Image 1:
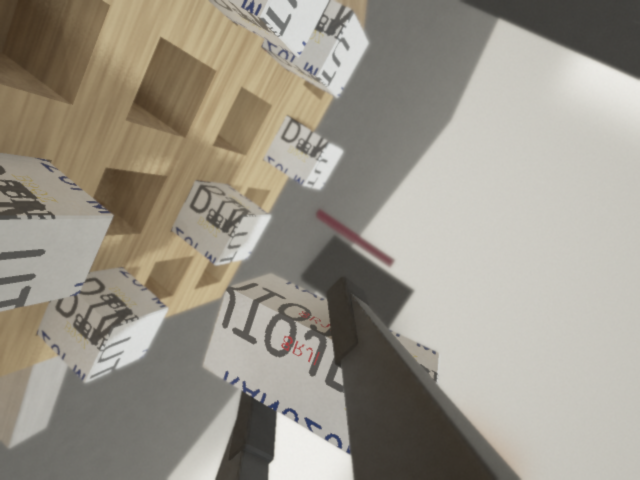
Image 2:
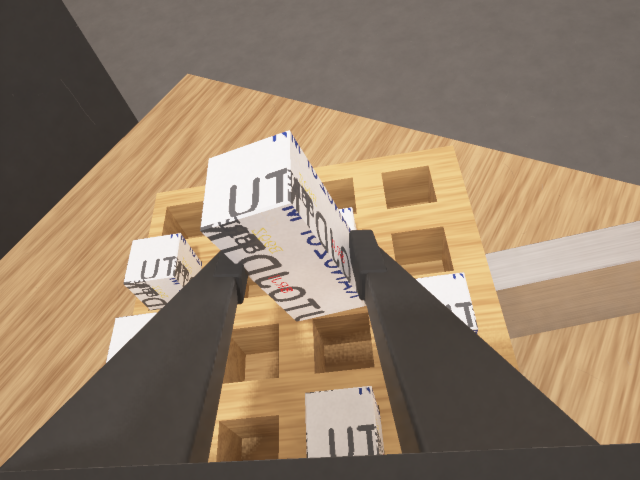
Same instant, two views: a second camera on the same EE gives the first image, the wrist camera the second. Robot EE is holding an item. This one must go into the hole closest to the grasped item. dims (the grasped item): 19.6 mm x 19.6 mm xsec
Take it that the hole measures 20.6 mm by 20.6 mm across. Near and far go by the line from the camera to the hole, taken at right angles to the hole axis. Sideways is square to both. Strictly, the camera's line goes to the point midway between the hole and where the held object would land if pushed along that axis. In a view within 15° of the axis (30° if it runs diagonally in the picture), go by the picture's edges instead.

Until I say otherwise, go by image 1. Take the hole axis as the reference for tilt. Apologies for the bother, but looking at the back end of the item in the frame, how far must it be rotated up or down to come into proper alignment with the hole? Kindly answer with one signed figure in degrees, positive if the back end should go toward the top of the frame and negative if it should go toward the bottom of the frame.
-10°
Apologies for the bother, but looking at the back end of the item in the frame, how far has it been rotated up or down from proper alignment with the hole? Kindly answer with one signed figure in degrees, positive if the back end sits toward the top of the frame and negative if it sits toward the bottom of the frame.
+10°
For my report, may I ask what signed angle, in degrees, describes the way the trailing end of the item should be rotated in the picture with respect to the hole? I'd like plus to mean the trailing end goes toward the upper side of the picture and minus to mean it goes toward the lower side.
-10°
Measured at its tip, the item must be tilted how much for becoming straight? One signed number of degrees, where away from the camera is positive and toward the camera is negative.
-6°
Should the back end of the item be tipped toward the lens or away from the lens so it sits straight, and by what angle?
Away from the lens, 6°
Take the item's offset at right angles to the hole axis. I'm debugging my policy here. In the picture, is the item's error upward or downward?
Downward
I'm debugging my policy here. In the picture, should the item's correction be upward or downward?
Upward
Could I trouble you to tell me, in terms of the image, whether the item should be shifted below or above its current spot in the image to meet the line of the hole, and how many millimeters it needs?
Above, 3.6 mm
